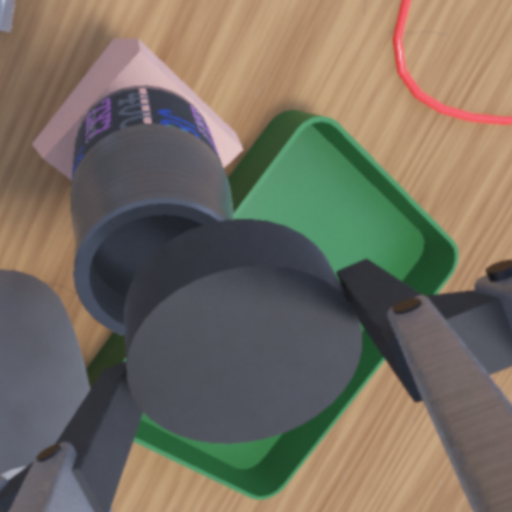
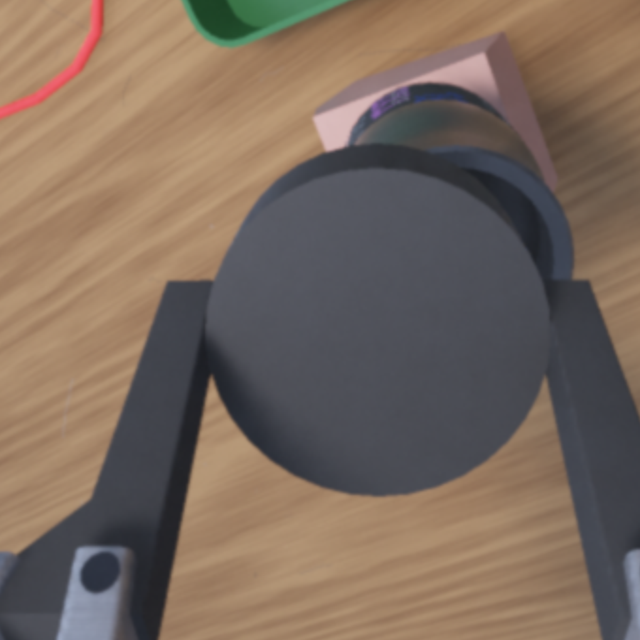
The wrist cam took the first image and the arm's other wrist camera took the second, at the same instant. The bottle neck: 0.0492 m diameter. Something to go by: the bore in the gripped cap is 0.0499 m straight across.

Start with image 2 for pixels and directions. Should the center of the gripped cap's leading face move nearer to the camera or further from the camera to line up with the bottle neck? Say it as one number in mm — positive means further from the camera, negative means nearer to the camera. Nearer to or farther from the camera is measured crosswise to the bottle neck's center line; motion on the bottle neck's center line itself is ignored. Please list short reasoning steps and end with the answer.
Image 2: leading end at [376, 290], bottle neck at [456, 262]
Image 1: leading end at [231, 311], bottle neck at [161, 277]
Let g be the gap along the axis, d the offset away from image 2's camera, and s the offset to the right in image 2
s ≈ -15.9 mm
In image 2 it looks 1.1 mm out along the axis: 0.35 g + 0.93 d + 0.12 s = 1.1
In image 1 it looks 11.0 mm out along the axis: 0.58 g - 0.72 d + 0.38 s = 11.0
Solving: g = 22.8 mm, d = -5.3 mm
Answer: 5.3
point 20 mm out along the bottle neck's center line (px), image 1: [167, 321]
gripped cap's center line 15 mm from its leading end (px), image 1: [242, 351]
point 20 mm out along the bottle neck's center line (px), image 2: [466, 300]
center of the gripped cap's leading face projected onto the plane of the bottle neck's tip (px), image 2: [376, 249]
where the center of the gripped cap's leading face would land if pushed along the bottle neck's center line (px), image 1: [218, 261]

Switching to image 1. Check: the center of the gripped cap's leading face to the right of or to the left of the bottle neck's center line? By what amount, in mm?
right, 16.6 mm
